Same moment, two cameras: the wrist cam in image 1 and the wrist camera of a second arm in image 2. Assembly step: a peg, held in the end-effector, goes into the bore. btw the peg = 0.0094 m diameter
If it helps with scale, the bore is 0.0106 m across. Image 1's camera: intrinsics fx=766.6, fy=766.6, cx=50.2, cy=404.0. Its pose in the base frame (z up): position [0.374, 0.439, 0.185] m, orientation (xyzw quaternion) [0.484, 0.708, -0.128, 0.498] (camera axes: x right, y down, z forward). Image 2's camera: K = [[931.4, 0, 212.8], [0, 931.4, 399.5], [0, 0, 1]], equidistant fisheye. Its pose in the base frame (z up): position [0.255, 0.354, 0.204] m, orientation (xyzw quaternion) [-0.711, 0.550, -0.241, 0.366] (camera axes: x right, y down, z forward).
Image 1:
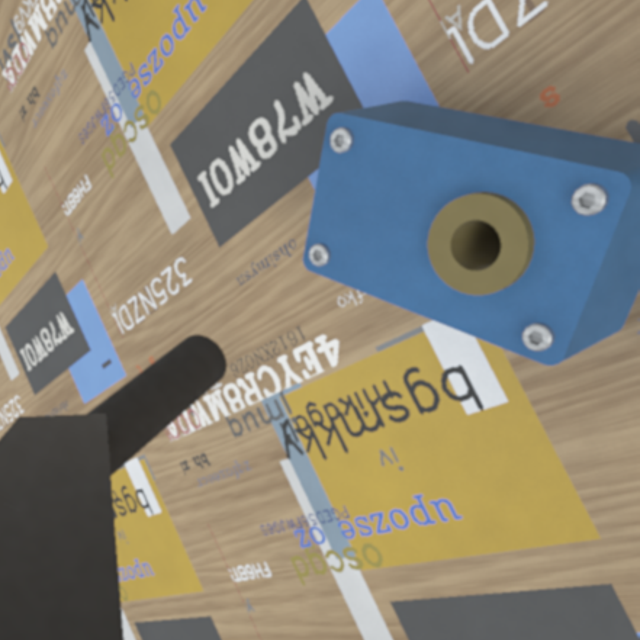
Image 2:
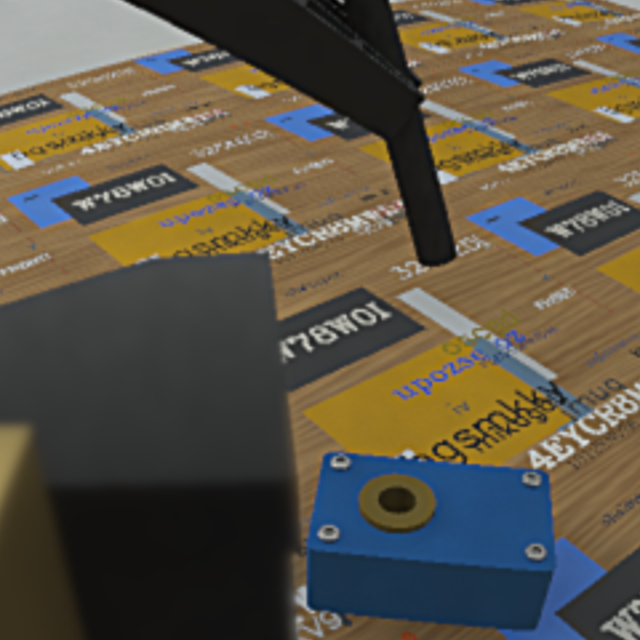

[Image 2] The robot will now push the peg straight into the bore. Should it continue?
Not yet. Tilt the peg's rear end 17° right and 2° toward the camera, pivoting on its tip. Shift the peg 5 mm left and 7 mm toward the camera. Then guide it straight in.

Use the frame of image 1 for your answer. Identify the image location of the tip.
[202, 359]

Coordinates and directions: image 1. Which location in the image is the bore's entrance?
[475, 245]

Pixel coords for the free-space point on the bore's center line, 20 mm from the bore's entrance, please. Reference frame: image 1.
[416, 266]

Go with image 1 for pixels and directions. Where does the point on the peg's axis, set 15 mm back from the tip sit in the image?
[154, 398]

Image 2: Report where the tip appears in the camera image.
[437, 257]

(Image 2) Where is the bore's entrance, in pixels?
[397, 500]

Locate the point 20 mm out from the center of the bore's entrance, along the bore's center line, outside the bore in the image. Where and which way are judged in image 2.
[402, 444]

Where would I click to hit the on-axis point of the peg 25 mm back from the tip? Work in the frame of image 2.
[411, 158]

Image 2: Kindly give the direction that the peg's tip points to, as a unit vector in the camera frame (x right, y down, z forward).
[0.33, 0.80, 0.50]

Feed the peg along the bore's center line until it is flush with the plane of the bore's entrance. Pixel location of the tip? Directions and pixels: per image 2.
[416, 484]

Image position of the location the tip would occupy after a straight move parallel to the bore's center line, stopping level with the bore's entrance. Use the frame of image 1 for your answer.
[445, 269]

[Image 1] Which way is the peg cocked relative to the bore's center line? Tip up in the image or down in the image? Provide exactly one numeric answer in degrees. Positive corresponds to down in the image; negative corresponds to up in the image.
-12
